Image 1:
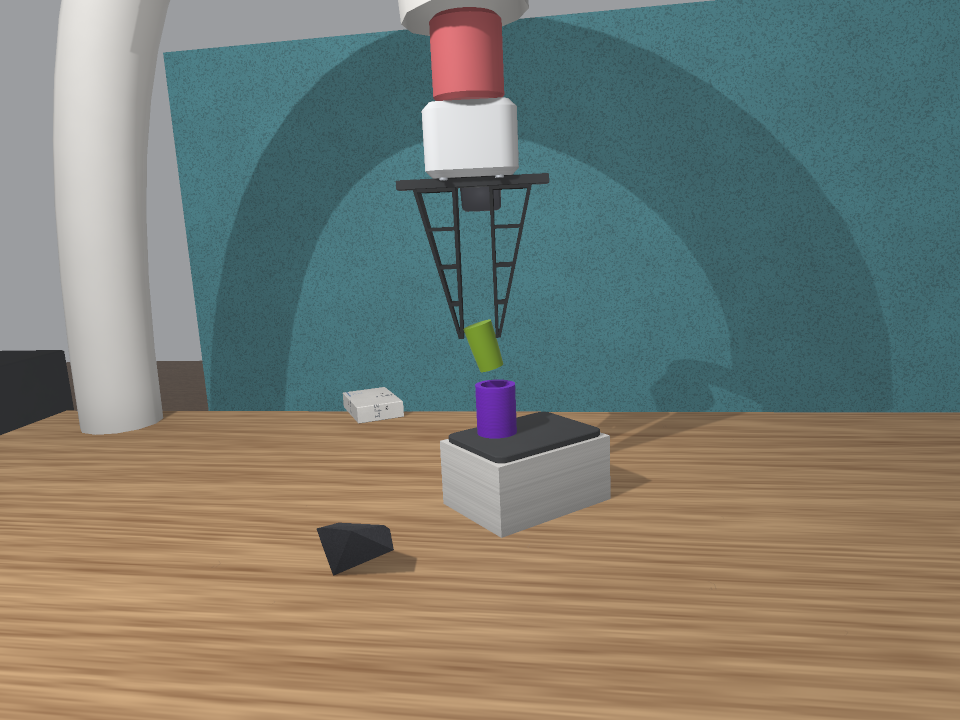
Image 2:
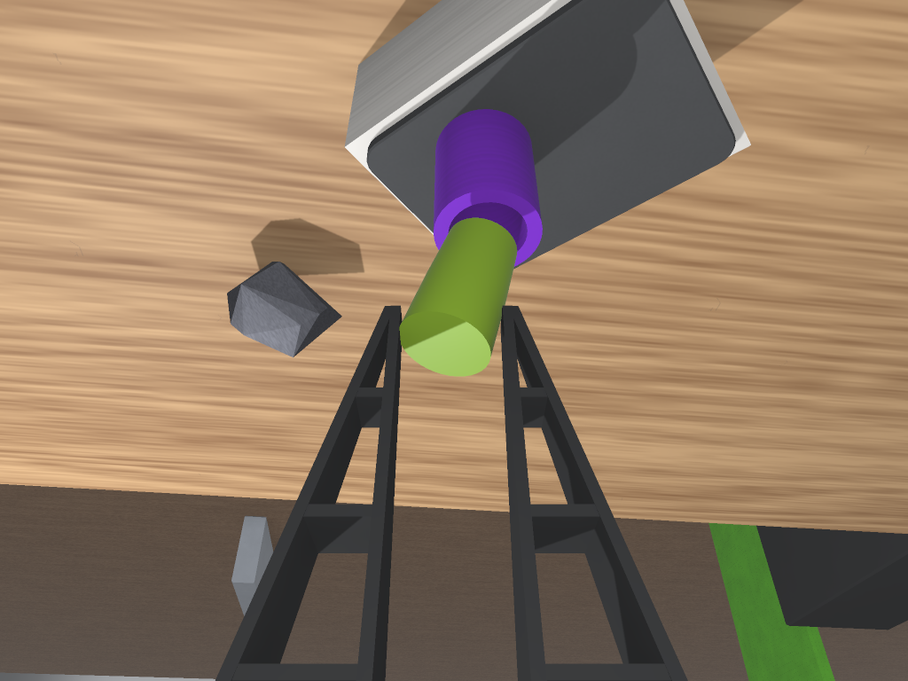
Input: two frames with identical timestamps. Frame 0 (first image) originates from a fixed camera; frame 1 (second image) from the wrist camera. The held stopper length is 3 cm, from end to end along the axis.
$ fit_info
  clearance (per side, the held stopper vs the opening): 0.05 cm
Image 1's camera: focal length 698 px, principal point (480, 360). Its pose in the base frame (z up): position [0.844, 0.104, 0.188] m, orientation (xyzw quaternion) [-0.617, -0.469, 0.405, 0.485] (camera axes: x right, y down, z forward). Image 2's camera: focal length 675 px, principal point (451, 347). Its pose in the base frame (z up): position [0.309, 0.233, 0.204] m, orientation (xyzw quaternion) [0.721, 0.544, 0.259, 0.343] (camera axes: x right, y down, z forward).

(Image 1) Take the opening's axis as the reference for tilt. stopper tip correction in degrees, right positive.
-16
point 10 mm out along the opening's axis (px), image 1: (494, 369)

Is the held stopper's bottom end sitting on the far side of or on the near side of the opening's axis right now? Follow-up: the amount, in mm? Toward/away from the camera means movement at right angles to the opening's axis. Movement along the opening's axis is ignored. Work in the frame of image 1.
far side, 5.0 mm

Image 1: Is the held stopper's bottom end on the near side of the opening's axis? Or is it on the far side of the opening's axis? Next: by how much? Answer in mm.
far side, 5.0 mm
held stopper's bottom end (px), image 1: (491, 367)
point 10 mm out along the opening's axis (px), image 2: (489, 262)
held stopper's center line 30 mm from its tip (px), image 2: (444, 345)
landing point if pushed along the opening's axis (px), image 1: (492, 382)
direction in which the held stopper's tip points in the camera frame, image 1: [0.32, 0.93, 0.17]
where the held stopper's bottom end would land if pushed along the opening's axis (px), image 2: (480, 217)
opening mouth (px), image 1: (495, 384)
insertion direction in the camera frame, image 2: [0.00, -0.78, 0.63]
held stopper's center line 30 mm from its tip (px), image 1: (477, 324)
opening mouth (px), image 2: (487, 233)
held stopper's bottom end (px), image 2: (482, 246)
